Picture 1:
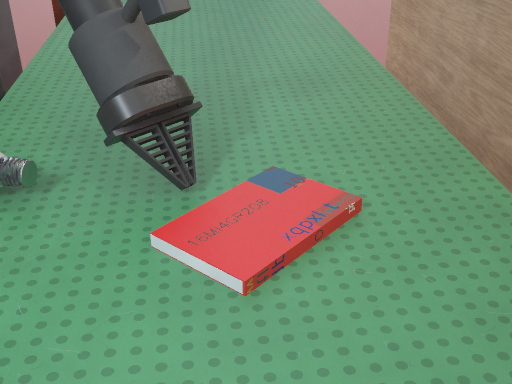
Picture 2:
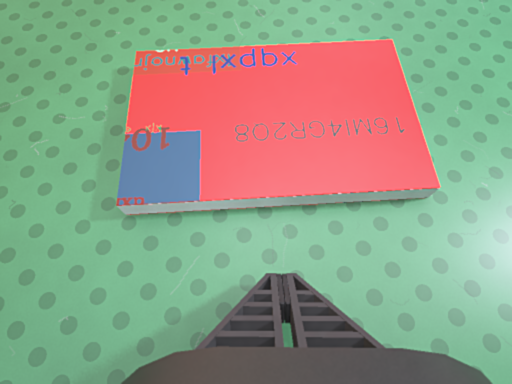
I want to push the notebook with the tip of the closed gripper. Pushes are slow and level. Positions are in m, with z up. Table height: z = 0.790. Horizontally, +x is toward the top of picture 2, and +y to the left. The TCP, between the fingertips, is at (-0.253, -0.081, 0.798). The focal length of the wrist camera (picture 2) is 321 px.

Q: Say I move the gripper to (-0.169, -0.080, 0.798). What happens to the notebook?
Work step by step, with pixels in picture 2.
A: The push goes from (281, 282) to (274, 121).
In picture 2, it goes mostly up.
The center of mass is at (271, 119).
The push's line passes through the center of mass.
Pushing up, through the center of mass, slides it with almost no turn.
Answer: It slides along with almost no turn.
